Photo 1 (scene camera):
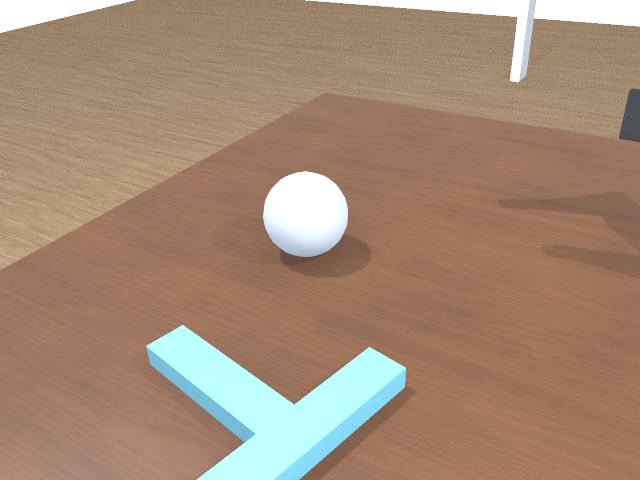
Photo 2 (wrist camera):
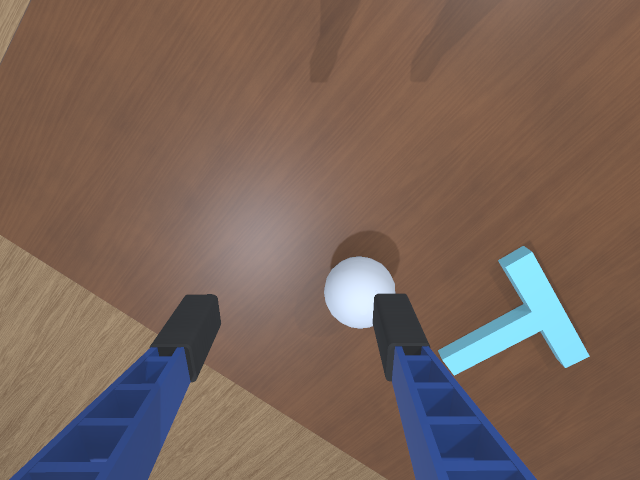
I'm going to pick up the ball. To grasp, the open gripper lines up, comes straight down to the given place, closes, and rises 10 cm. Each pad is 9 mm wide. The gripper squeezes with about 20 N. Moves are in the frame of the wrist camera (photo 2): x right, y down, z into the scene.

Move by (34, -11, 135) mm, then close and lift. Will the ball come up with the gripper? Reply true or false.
false

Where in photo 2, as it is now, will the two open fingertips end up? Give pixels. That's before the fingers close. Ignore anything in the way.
(324, 255) and (391, 255)

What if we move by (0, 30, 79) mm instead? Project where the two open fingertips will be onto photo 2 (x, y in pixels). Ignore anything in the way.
(262, 336) and (350, 336)

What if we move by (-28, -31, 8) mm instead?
(141, 210) and (283, 209)

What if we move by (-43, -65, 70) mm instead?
(176, 156) and (268, 155)
